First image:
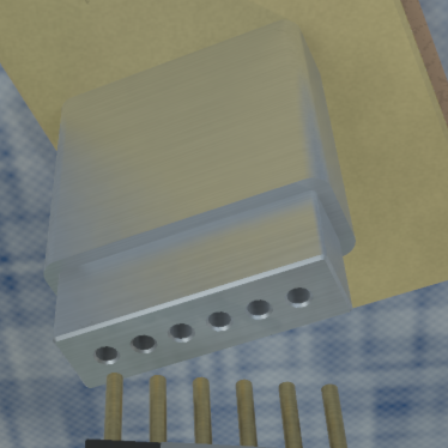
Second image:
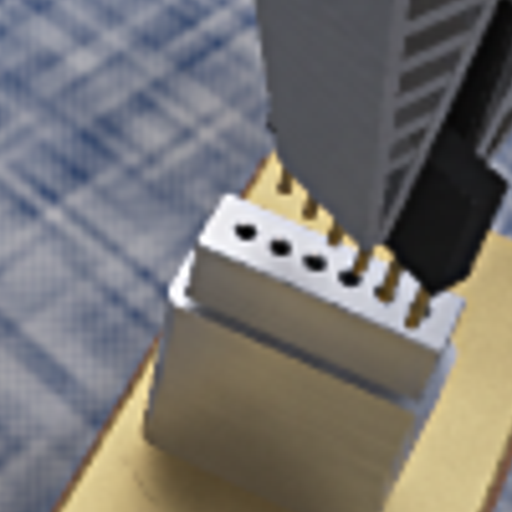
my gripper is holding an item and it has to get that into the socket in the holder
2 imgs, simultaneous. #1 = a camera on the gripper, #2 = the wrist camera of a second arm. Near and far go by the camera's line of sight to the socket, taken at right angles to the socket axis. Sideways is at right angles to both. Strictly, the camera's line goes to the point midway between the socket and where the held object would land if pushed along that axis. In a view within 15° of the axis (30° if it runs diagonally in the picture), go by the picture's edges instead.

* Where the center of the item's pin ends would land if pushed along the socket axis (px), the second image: (334, 288)
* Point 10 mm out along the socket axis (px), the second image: (348, 222)
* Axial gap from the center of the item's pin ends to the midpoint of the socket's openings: 7.1 mm
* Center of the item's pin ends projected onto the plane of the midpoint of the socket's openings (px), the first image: (219, 338)
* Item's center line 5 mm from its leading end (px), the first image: (224, 418)
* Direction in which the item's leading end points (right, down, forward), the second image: [-0.08, 0.57, 0.82]
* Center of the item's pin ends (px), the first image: (222, 383)
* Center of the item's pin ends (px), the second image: (346, 255)

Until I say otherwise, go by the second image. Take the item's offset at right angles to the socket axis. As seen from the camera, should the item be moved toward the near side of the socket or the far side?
far

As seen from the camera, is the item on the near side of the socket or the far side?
near
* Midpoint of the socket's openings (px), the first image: (200, 327)
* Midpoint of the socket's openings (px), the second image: (332, 270)

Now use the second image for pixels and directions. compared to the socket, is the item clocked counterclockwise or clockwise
clockwise

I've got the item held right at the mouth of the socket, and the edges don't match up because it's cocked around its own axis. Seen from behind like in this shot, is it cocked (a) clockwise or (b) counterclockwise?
a

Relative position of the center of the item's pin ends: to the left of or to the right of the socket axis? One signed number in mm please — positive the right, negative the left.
1.1

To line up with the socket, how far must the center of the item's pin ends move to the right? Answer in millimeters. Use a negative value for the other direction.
-1.1
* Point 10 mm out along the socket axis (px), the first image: (203, 393)

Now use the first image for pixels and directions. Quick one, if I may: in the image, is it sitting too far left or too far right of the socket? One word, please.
right
